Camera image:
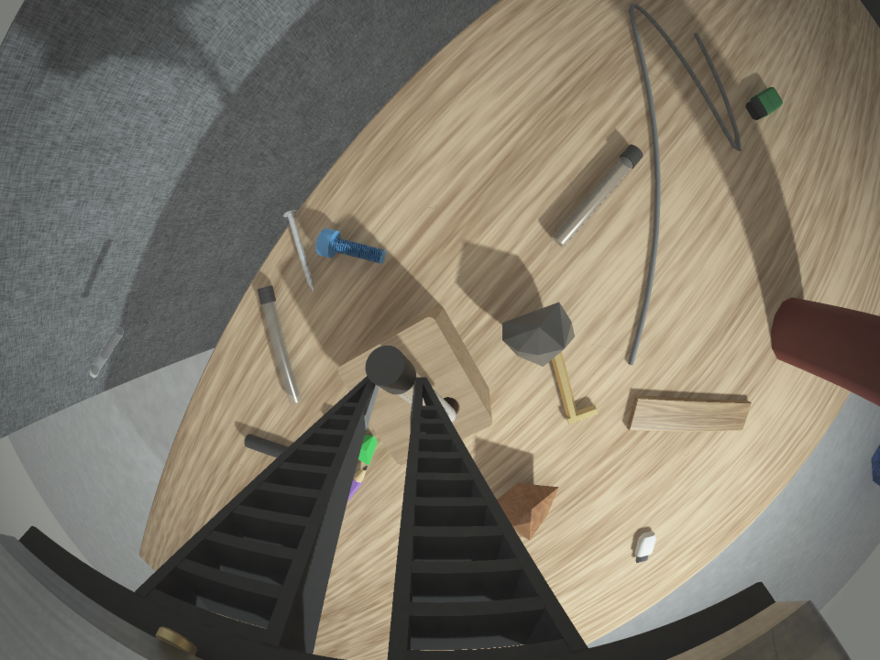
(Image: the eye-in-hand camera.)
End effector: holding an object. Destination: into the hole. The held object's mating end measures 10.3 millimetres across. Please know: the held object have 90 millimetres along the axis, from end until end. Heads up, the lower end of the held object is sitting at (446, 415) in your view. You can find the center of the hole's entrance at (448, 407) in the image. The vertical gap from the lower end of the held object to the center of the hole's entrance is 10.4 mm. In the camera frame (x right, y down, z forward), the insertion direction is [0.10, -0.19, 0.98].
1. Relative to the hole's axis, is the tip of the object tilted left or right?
right
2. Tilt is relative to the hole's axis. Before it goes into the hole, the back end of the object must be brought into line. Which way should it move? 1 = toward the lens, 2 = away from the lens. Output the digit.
2
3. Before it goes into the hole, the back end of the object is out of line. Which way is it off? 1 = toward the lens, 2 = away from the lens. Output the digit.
1
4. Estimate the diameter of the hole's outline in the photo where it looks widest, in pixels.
21 px
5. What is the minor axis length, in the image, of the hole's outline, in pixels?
19 px
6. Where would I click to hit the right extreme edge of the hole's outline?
(458, 409)
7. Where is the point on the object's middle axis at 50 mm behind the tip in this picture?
(421, 395)
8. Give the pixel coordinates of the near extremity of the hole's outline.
(450, 397)
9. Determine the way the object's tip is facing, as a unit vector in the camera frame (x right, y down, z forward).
[0.22, 0.39, 0.90]
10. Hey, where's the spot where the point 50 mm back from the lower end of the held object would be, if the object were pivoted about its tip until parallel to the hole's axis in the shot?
(436, 466)
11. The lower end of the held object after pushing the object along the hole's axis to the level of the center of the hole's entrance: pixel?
(448, 407)
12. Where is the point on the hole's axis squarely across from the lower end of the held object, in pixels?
(446, 414)
